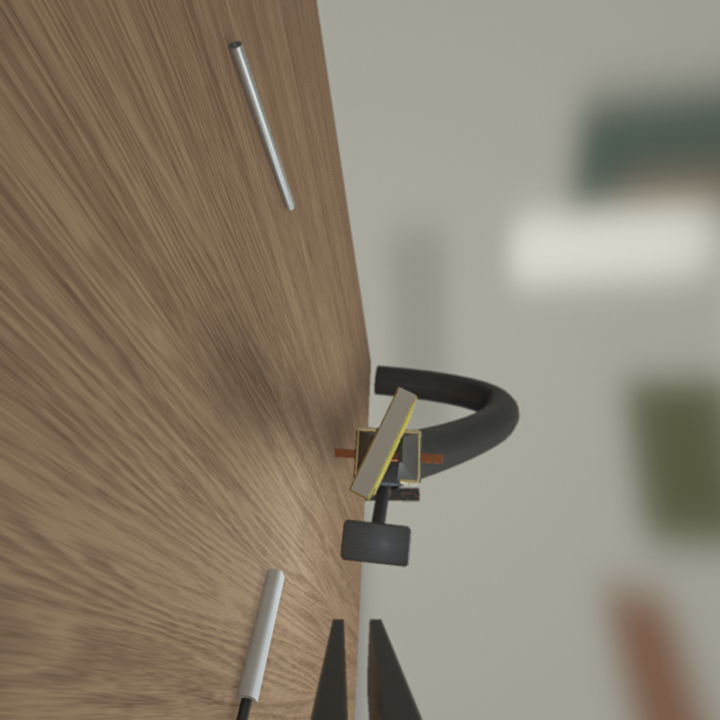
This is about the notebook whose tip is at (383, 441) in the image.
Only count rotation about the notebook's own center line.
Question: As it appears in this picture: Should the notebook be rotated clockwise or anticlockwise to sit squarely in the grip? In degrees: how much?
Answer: anticlockwise, 23°
